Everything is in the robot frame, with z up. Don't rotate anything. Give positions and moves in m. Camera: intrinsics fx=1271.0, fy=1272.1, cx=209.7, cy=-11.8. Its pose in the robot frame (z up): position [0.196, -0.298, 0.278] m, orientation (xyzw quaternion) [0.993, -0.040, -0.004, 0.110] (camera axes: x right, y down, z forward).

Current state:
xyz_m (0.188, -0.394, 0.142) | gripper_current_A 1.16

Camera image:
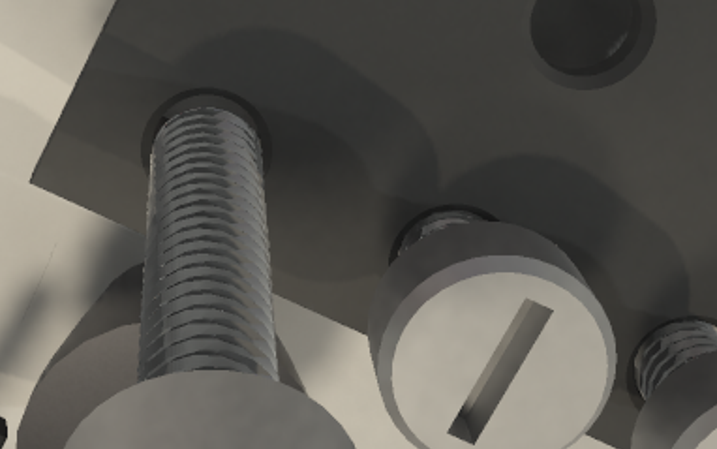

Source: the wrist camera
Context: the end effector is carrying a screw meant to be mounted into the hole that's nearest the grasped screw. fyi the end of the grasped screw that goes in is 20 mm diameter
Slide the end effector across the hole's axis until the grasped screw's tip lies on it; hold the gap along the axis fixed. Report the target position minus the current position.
(0.000, -0.001, 0.000)

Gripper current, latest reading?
1.16 A

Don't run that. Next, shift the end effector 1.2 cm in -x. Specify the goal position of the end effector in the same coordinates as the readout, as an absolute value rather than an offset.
(0.176, -0.394, 0.142)
